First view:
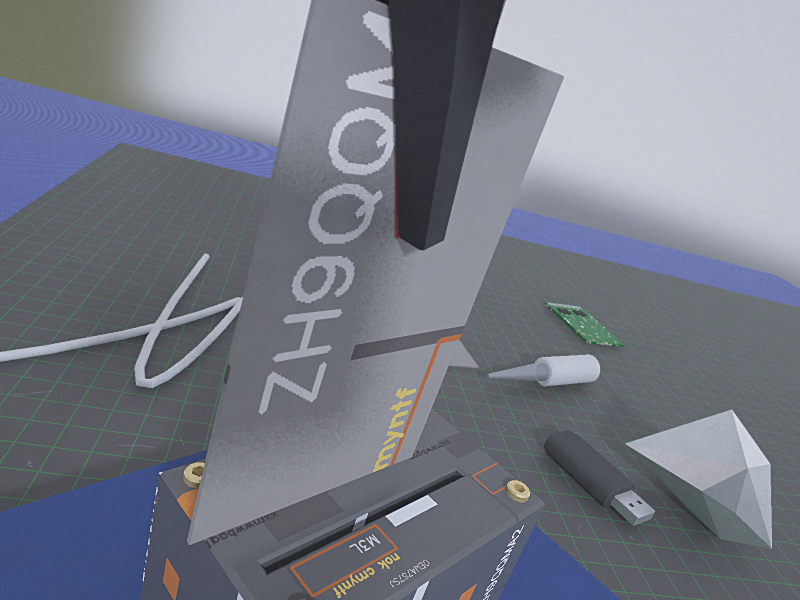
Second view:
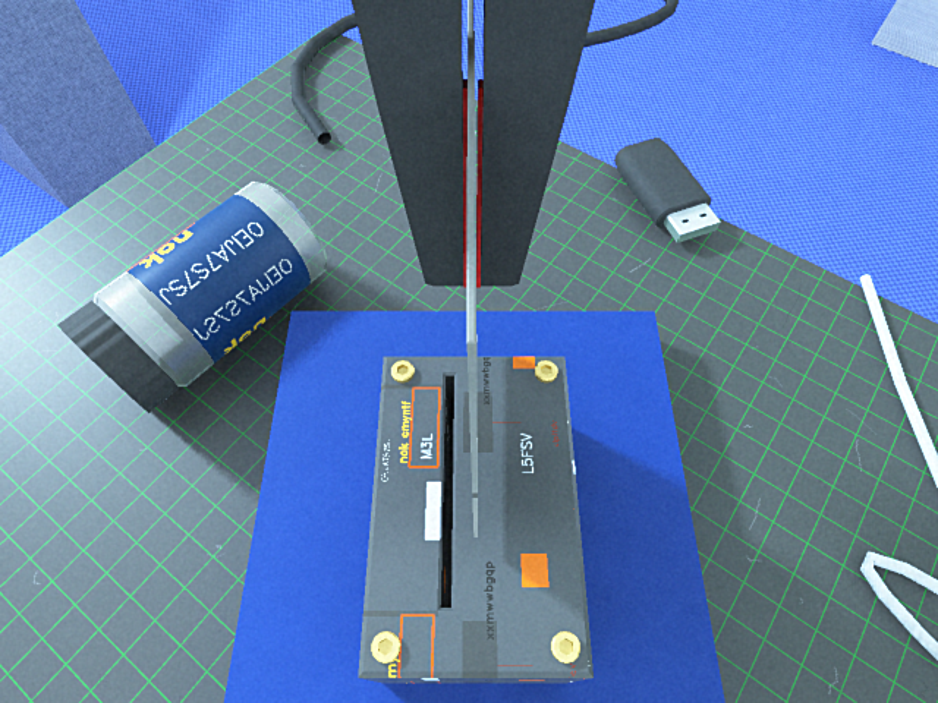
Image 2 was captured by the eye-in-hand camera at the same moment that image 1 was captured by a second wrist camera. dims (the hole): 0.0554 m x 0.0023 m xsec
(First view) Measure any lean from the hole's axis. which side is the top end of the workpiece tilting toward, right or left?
right
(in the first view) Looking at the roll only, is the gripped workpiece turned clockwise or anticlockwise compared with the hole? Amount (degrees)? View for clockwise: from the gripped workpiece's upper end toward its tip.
0.0 degrees
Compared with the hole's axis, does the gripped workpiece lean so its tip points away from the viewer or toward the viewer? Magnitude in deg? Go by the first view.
Toward, 0.6 degrees
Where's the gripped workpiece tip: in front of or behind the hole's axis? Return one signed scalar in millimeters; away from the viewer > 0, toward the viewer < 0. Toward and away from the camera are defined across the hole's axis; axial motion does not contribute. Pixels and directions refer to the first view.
-6.1
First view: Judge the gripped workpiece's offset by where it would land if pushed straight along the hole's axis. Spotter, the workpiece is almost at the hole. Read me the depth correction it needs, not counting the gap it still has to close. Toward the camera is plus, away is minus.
-6.1 mm
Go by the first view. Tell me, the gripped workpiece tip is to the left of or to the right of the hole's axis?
Left
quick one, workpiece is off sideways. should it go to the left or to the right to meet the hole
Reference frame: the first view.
to the right
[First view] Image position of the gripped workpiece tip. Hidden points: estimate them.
(317, 493)
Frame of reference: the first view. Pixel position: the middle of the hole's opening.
(378, 511)
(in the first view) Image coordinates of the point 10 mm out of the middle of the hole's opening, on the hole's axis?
(391, 474)
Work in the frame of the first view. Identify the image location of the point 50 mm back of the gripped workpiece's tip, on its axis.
(393, 265)
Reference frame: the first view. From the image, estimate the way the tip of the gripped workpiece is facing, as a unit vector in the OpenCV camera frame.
[-0.30, 0.87, 0.38]
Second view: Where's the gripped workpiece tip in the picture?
(475, 420)
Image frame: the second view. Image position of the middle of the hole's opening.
(448, 479)
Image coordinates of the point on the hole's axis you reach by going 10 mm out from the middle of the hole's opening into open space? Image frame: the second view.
(446, 465)
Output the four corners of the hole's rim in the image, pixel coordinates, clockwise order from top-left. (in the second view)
(445, 374), (454, 374), (451, 606), (440, 606)
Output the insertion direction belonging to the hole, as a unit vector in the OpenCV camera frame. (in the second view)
[0.00, 0.50, 0.87]
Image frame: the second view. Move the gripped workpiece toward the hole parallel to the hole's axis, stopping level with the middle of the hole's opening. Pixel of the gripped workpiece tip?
(475, 428)
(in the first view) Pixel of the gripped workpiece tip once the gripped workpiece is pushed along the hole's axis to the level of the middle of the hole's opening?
(311, 512)
